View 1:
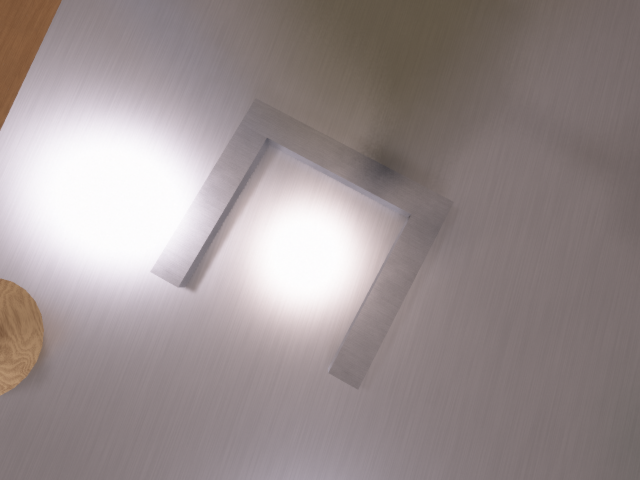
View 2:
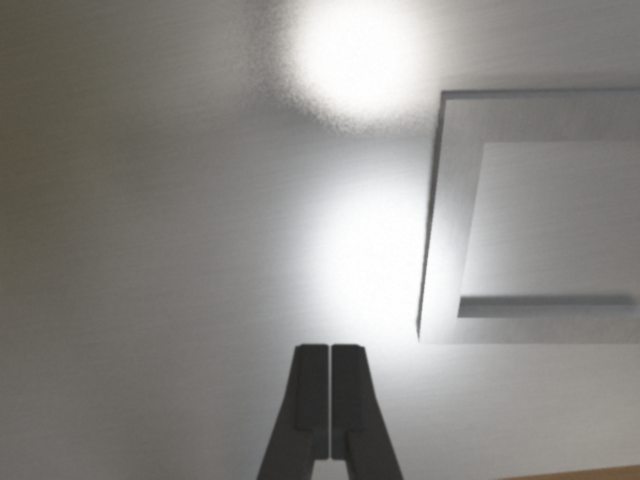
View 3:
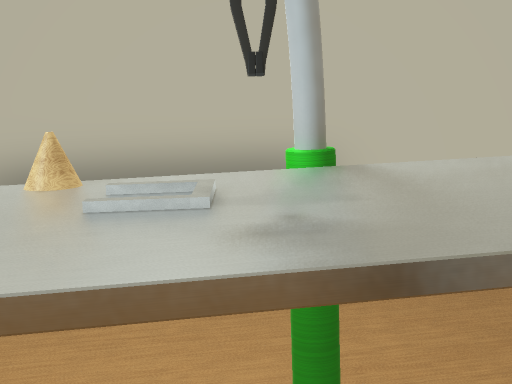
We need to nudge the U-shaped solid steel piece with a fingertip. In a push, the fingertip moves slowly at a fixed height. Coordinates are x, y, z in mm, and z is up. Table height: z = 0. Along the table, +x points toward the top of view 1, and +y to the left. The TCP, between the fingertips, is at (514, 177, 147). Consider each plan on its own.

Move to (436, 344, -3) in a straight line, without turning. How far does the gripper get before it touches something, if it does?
About 211 mm

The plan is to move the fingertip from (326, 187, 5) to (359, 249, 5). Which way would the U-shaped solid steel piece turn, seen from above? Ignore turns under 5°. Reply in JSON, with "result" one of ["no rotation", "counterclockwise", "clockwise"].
{"result": "clockwise"}

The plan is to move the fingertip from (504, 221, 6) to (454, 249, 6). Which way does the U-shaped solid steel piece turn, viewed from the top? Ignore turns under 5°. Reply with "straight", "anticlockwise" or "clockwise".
straight

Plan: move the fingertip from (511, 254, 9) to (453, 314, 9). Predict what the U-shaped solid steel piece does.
It slides, and turns counterclockwise by about 30° (seen from above).

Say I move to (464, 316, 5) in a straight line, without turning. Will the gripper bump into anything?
Yes

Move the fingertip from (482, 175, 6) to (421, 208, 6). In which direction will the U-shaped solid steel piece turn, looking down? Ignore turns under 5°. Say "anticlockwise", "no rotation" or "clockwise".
clockwise
